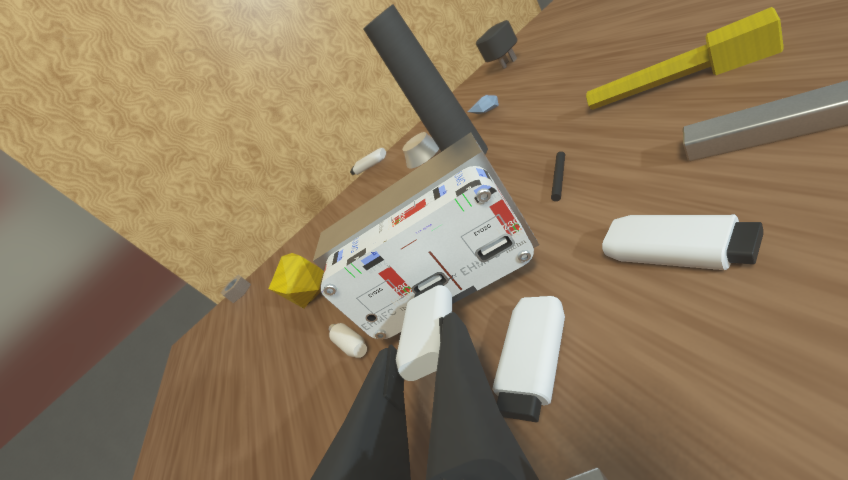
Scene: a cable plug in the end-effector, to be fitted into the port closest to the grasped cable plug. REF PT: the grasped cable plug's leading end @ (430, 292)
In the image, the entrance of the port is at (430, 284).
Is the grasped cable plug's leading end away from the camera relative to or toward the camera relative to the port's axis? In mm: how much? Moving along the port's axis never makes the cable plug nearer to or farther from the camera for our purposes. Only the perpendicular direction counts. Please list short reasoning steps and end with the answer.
Tip at (430, 292), port at (430, 284)
Gap along the axis ≈ 3.1 mm
Pushed straight in, it lands at (429, 287)
Its miss has a component of 2.9 px away from the camera
Scale that way ≈ 1.62 px/mm
Offset = 2.9 / 1.62 = 1.8 mm
So: 1.8 mm away

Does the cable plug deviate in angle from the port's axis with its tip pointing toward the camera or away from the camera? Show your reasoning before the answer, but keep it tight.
Tip at (430, 292)
30 mm back along its center line: (425, 333)
If it were straight, that would be at (436, 342)
The difference has a component of 8.7 px toward the camera
At about 1.74 px/mm, that's 8.7 / 1.74 = 5.0 mm
Its tail end leans asin(5.0 / 30) = 10° that way, so its tip points away from the camera
So: away

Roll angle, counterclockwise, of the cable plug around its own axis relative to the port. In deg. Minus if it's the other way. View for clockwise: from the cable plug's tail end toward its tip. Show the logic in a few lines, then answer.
Across its tip, its midline runs from (416, 299) to (443, 285)
Matched to the port, that would run from (416, 299) to (443, 285)
So it's rolled about 0°
So: 0

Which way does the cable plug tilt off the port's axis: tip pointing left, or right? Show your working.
Tip at (430, 292)
30 mm back along its center line: (425, 333)
If it were straight, that would be at (436, 342)
The difference has a component of 9.8 px left
At about 2.51 px/mm, that's 9.8 / 2.51 = 3.9 mm
Its tail end leans asin(3.9 / 30) = 7° that way, so its tip points right
So: right
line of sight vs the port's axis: 40 degrees
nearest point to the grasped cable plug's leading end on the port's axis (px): (430, 289)
